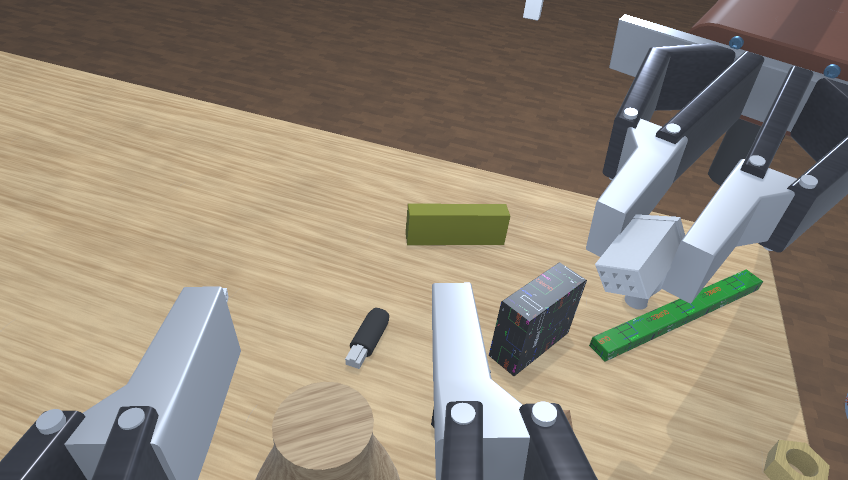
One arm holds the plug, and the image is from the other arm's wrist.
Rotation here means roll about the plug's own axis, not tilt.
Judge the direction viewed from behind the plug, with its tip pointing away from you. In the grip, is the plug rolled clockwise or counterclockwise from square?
clockwise
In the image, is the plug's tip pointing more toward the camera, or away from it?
toward
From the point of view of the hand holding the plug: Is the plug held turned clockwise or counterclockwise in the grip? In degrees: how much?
clockwise, 28 degrees
